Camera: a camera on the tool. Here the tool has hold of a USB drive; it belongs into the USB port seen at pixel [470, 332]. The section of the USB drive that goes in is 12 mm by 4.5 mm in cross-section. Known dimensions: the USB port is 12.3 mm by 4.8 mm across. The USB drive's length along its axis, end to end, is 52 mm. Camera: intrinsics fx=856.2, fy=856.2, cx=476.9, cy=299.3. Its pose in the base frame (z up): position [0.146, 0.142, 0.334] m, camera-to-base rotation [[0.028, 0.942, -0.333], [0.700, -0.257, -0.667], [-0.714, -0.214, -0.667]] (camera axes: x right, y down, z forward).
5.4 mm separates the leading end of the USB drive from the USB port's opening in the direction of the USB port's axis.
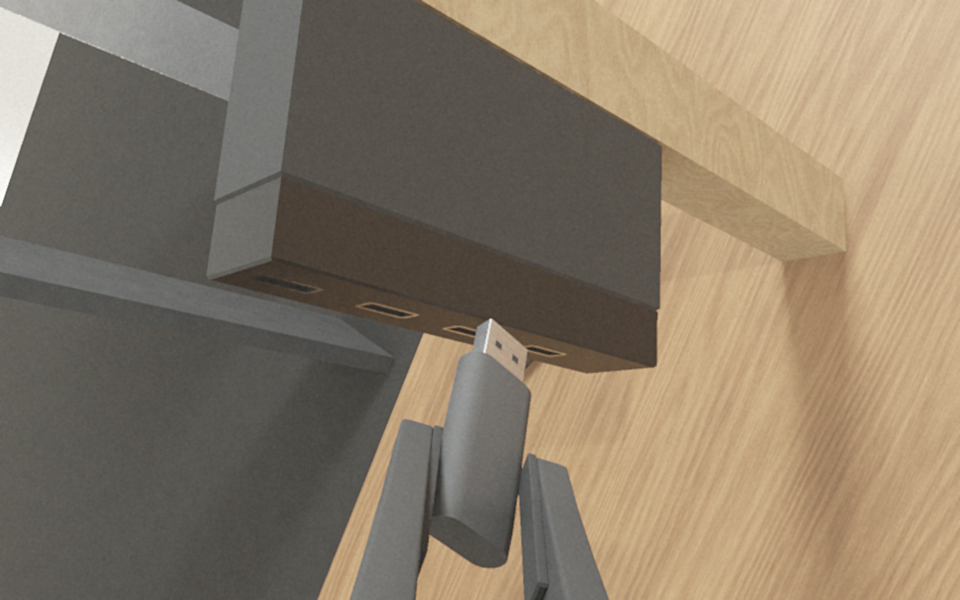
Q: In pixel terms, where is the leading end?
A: (502, 338)
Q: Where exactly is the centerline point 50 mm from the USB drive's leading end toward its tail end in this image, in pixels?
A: (467, 533)
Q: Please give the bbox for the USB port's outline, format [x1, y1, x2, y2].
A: [446, 326, 495, 337]
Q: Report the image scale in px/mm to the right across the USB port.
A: 4.0
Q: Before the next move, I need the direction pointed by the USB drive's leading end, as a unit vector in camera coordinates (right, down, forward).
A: [0.15, -0.67, 0.73]
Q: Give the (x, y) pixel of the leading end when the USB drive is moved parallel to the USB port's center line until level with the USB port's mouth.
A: (504, 314)
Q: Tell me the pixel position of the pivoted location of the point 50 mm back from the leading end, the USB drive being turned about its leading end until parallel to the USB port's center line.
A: (489, 573)
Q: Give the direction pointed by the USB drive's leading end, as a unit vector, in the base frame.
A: [-0.87, -0.21, -0.45]
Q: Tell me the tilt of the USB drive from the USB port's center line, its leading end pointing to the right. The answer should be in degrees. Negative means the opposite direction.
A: 6
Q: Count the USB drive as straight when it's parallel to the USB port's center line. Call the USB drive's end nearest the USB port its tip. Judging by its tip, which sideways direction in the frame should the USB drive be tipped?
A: Left
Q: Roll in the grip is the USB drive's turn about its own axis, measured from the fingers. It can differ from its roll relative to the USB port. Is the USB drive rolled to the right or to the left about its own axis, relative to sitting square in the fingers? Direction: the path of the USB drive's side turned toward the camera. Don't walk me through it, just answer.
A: right
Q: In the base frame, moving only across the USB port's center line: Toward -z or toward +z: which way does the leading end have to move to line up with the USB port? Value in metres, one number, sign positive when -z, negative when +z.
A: 0.0098
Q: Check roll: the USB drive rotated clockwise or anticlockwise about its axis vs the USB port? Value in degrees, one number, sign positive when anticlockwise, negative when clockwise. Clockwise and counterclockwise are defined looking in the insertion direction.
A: 2
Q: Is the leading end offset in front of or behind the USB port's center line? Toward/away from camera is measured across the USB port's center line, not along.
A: in front
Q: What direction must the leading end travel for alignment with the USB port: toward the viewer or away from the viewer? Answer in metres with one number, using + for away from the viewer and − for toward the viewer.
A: 0.0218
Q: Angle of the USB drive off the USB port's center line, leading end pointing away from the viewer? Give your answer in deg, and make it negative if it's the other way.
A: 33
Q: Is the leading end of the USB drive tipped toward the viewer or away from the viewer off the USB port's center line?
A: away
